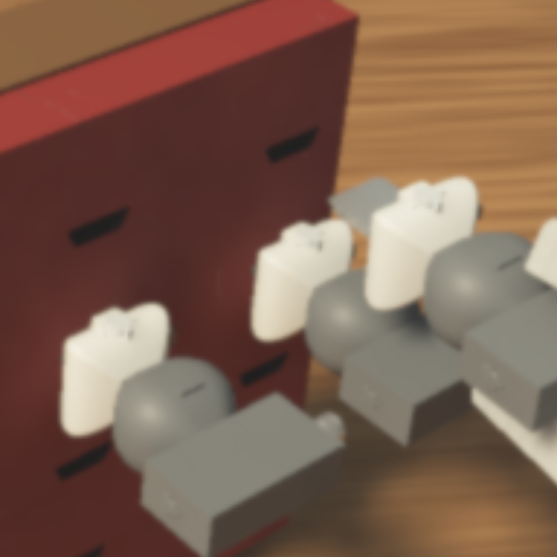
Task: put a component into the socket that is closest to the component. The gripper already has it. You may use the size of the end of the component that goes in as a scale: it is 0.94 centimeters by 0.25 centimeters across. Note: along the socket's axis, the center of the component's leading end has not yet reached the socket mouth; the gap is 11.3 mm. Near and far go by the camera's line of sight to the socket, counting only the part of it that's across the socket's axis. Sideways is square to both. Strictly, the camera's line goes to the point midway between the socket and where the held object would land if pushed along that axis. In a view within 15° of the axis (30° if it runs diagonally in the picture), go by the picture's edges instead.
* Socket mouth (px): [291, 146]
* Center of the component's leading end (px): [352, 194]
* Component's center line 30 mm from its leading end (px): [522, 317]
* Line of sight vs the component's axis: 55 deg
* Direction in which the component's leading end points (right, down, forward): [-0.54, -0.45, 0.71]
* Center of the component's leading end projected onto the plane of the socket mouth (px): [291, 155]
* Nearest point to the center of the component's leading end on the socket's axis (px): [353, 184]
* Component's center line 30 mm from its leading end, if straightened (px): [535, 309]
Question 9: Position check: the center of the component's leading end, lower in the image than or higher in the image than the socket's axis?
Lower
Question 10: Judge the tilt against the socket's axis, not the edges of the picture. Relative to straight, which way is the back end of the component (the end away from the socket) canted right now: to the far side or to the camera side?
Camera side
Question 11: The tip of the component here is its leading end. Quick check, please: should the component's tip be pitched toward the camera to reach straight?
Yes
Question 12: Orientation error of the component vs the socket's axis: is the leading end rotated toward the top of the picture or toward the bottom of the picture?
Up
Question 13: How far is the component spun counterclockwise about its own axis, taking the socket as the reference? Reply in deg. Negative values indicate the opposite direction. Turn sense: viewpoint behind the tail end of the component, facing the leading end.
4
